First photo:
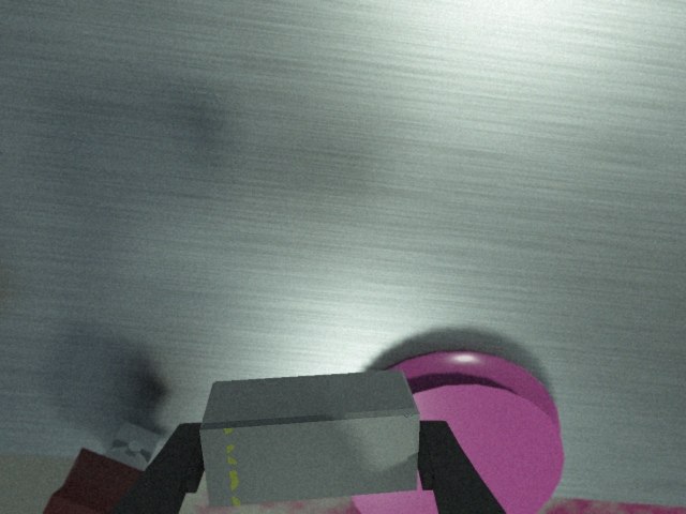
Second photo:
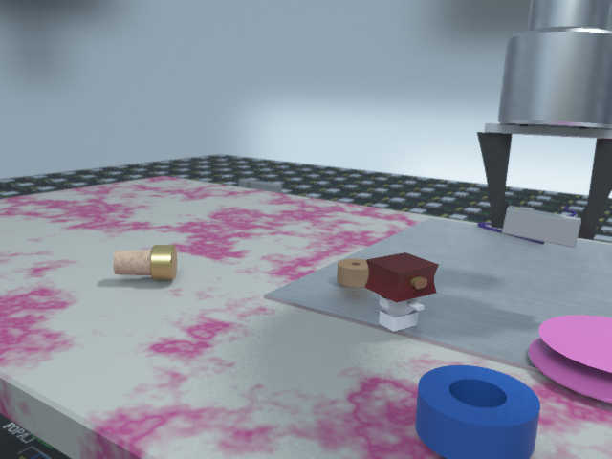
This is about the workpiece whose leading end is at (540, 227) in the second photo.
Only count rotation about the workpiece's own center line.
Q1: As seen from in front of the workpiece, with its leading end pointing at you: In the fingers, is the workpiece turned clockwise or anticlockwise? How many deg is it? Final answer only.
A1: Clockwise, 5 deg
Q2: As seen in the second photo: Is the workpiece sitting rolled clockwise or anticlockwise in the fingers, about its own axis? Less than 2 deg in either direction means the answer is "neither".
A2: Clockwise
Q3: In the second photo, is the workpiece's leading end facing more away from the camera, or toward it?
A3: Toward
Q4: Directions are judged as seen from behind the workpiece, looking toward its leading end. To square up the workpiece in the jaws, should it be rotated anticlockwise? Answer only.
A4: No
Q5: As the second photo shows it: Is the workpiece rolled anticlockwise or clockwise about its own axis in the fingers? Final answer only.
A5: Clockwise
